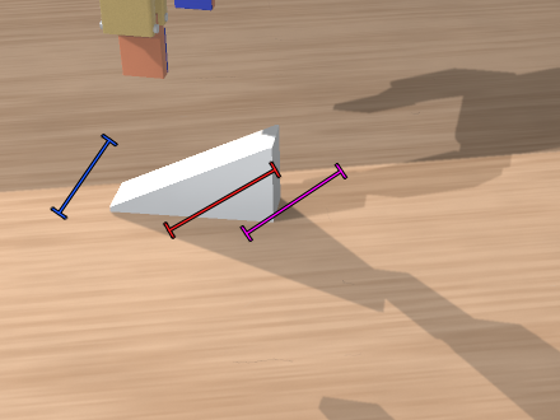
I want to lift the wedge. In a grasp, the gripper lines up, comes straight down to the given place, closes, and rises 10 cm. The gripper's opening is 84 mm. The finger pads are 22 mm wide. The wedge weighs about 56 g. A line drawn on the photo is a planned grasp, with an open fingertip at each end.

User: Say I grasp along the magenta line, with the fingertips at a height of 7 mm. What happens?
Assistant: It slips out as the fingers close.
